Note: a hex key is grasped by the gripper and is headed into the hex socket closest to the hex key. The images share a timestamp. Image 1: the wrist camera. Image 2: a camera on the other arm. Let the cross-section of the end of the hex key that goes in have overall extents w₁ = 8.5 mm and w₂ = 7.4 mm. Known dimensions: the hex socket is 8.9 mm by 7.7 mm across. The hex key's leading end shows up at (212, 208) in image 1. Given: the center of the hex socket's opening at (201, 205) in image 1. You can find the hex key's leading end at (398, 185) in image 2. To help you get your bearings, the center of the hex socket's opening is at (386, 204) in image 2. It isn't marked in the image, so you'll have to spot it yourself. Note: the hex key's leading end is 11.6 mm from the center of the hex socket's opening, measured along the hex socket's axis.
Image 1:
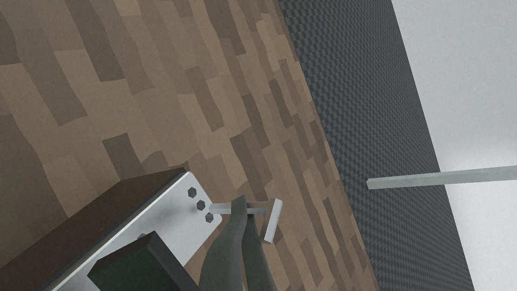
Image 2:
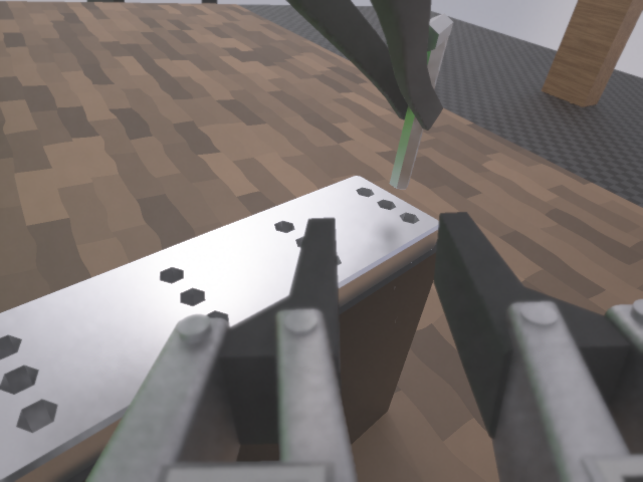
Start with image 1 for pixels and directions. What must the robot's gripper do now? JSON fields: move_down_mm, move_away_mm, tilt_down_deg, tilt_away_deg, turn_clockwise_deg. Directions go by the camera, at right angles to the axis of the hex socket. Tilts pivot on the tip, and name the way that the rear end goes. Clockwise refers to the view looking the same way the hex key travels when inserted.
{"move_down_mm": -2.8, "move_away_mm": -2.4, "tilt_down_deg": 0, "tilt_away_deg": 0, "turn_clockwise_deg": 23}
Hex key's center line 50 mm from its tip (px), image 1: (260, 207)
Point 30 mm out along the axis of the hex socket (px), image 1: (225, 204)
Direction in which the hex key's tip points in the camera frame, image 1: [-0.73, 0.16, 0.67]
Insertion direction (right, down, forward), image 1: [-0.72, 0.17, 0.67]
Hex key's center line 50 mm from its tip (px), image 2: (429, 63)
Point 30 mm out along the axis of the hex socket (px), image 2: (401, 141)
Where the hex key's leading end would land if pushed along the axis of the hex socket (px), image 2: (393, 208)
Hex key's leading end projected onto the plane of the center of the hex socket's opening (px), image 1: (203, 208)
